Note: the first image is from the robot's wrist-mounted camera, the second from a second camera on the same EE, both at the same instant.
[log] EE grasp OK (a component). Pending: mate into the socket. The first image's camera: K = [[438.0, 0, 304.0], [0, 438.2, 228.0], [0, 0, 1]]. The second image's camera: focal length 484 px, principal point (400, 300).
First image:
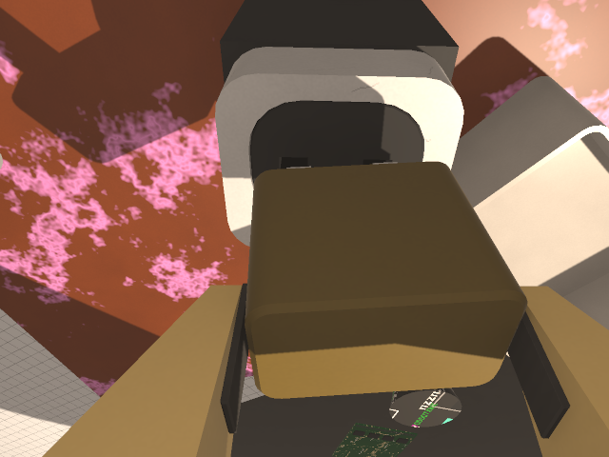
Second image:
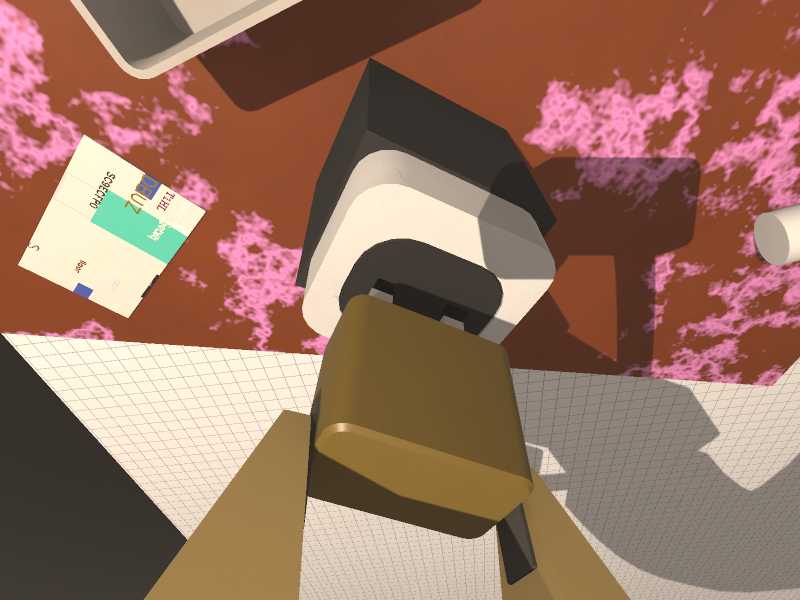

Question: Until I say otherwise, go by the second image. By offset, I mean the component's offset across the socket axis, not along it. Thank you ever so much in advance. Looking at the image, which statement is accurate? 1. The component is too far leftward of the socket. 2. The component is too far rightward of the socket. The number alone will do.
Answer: 1

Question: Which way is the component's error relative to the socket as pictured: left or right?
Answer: Left

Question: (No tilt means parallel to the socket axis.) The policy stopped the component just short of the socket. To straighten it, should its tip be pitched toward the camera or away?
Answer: Its tip should be pitched toward the camera.

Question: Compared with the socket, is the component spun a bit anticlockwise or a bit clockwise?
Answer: anticlockwise

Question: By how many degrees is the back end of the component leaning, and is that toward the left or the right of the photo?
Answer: 4°, toward the left.

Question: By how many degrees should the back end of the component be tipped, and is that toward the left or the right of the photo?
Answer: 4°, toward the right.
